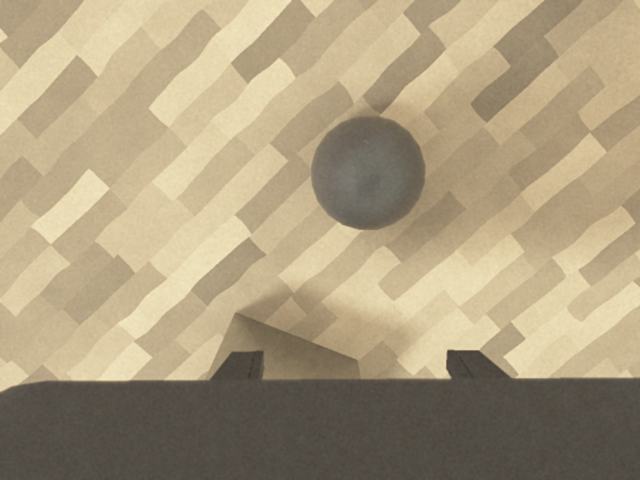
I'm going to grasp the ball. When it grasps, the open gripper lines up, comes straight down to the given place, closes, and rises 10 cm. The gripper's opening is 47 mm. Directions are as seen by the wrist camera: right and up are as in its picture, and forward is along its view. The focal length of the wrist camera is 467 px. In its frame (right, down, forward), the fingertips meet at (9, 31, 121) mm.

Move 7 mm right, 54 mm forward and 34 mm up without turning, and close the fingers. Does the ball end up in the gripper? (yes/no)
no

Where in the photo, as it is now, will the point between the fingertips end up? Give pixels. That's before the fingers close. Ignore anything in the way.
(362, 232)

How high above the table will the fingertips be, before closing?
25 mm

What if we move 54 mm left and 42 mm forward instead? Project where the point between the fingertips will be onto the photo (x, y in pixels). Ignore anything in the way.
(192, 328)

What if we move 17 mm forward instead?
(350, 344)

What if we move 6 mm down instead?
(355, 382)

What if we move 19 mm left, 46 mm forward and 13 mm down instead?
(292, 363)

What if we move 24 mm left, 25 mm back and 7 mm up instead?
(246, 354)

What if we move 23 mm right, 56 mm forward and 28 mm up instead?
(403, 246)

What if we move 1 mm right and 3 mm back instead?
(360, 361)
